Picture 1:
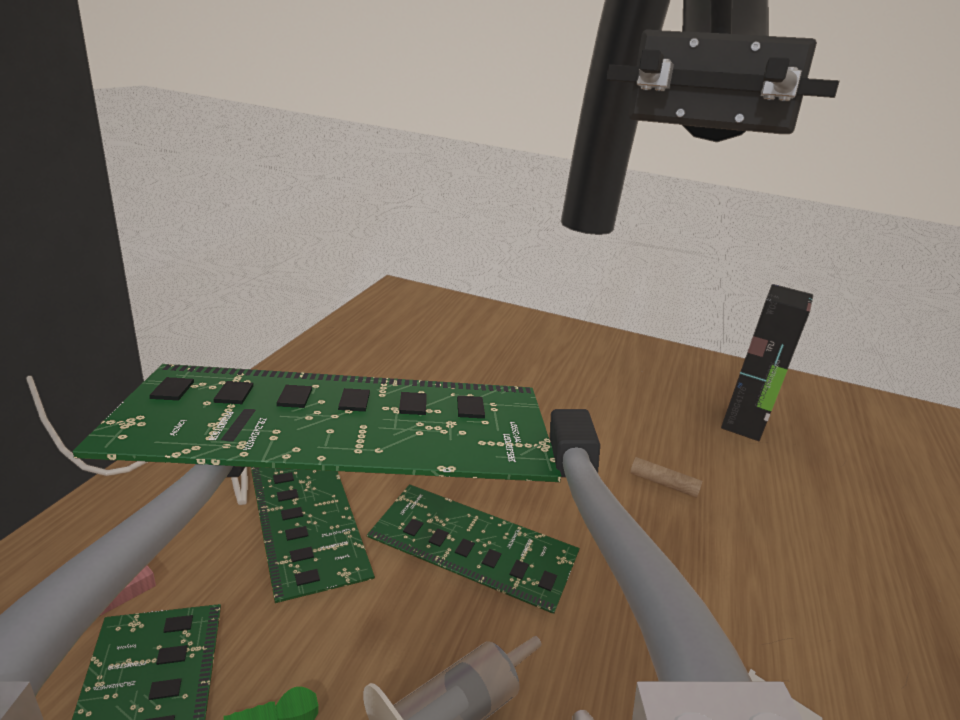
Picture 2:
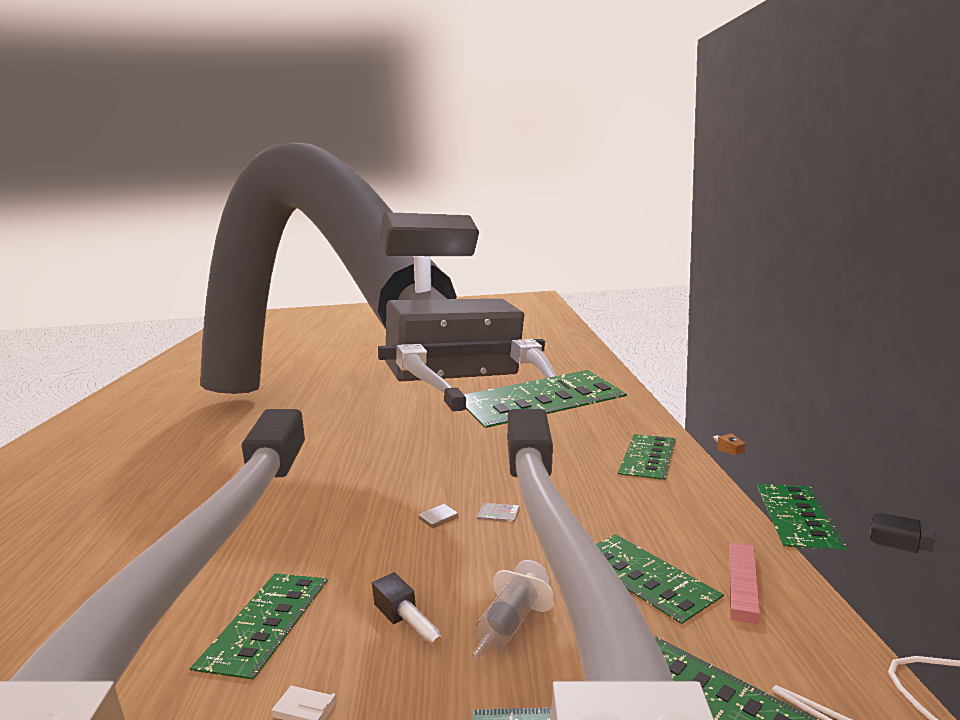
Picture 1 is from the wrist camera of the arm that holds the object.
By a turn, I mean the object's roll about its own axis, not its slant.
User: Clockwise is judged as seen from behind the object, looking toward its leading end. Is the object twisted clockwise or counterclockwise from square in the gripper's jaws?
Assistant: clockwise
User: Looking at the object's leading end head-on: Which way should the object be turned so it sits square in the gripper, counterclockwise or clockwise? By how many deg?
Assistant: clockwise, 6°
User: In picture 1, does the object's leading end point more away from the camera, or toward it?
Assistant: away
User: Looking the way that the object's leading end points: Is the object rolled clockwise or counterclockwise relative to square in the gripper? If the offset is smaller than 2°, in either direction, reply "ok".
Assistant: clockwise
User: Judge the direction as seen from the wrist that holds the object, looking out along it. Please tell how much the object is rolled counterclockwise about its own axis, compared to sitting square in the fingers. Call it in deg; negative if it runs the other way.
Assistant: -6
